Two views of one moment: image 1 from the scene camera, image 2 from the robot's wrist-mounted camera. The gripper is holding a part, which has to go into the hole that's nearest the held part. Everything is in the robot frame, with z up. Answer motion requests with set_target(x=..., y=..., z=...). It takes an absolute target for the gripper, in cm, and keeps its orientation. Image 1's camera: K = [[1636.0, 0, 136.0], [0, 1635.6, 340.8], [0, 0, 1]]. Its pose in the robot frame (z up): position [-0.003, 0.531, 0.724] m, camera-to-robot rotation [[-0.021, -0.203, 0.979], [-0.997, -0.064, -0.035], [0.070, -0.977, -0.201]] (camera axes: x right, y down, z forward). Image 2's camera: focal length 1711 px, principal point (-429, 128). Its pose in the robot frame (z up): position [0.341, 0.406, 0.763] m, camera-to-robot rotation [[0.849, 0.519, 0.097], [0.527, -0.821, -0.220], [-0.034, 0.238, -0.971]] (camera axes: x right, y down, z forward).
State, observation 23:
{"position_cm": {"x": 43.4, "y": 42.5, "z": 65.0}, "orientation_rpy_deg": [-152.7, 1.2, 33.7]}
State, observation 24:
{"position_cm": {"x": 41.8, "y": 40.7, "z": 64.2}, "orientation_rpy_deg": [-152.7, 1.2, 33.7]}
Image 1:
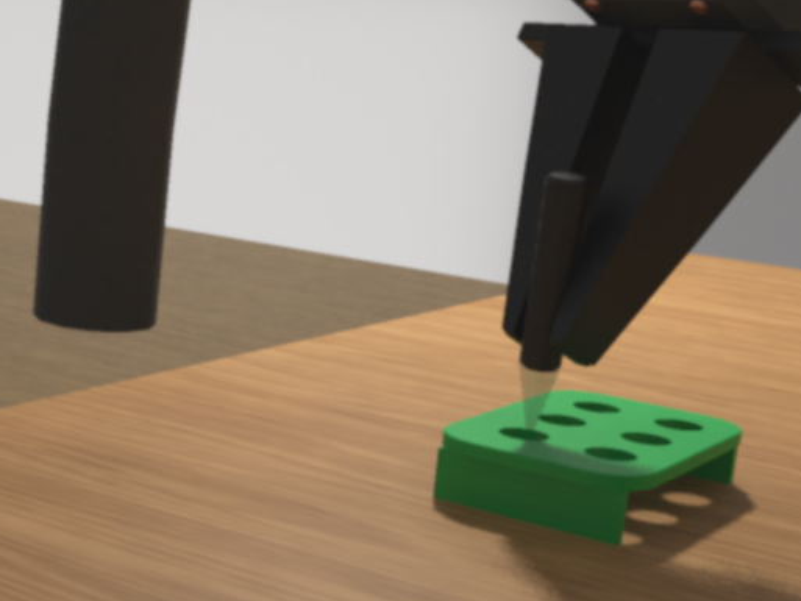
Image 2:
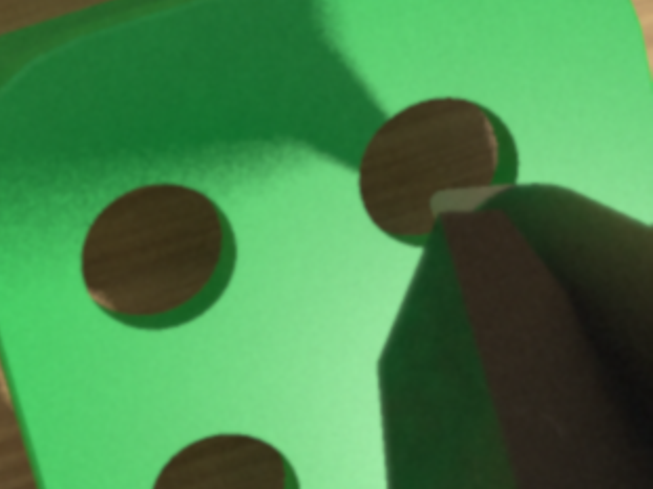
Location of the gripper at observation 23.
{"x": 43.4, "y": 42.5, "z": 65.0}
